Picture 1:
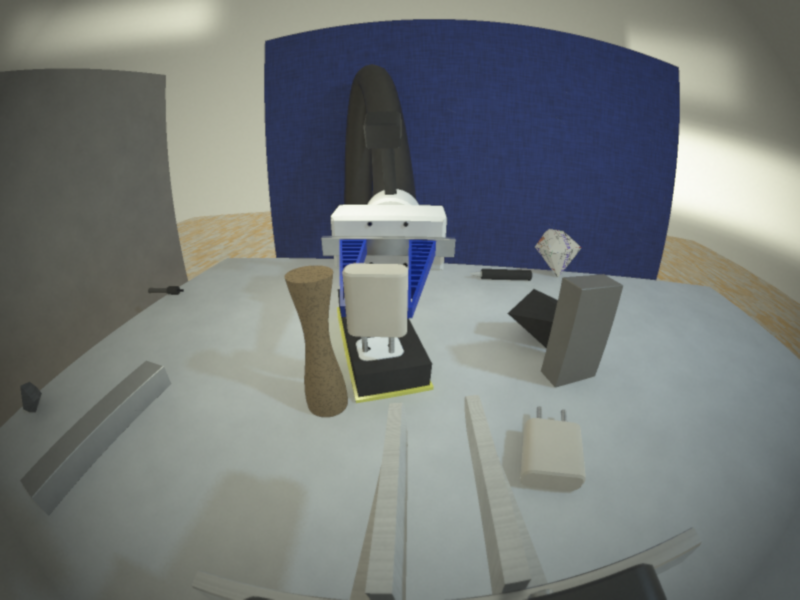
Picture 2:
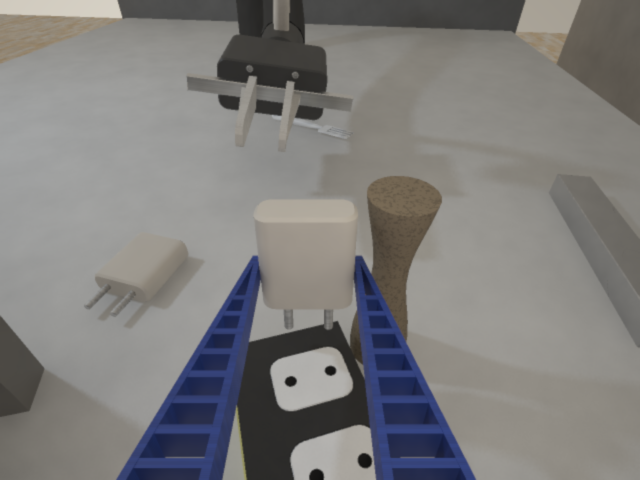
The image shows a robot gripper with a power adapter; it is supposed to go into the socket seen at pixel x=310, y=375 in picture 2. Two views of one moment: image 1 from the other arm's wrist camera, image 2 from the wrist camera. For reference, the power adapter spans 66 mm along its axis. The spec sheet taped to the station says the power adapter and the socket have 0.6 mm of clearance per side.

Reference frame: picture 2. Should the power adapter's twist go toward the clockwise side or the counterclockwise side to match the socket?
counterclockwise
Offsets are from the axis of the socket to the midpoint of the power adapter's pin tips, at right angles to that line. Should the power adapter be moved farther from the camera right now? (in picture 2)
No
